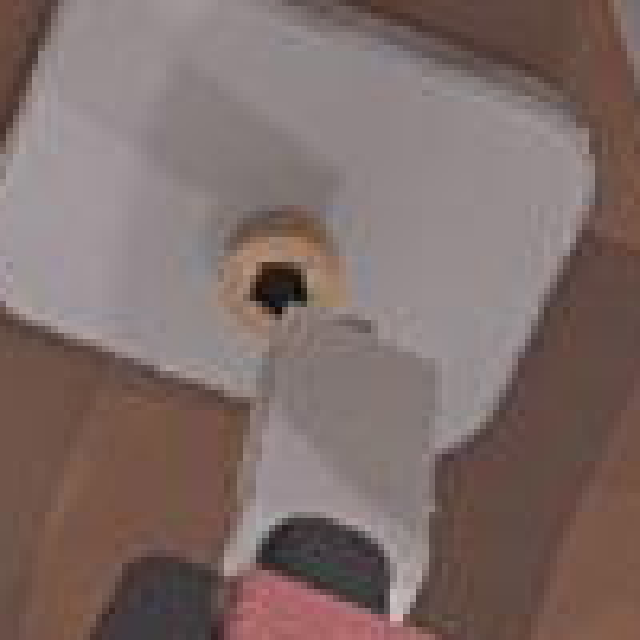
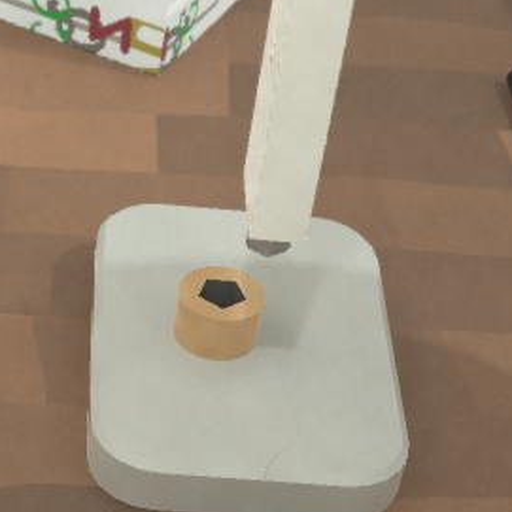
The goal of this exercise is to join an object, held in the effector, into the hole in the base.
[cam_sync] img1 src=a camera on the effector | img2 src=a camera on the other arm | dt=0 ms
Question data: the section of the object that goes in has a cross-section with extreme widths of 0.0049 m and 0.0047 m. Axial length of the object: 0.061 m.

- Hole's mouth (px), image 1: (279, 289)
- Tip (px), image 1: (353, 337)
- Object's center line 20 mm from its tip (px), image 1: (339, 449)
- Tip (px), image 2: (266, 246)
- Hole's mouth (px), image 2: (222, 293)
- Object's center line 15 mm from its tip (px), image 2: (288, 125)
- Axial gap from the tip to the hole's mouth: 11.3 mm
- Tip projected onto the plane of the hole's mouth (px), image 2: (251, 325)
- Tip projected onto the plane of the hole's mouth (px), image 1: (353, 279)

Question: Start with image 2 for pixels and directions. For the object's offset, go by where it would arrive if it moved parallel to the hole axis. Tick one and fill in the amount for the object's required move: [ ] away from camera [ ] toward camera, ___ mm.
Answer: Away from camera, 5.0 mm

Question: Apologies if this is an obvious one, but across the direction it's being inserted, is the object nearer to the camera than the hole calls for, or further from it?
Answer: nearer

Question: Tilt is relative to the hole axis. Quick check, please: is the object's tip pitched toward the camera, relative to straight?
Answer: Yes

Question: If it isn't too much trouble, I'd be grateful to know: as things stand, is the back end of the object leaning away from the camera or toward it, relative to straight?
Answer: Away

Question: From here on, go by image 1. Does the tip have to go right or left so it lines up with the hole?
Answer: Left

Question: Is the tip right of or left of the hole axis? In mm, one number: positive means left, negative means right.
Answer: -6.3
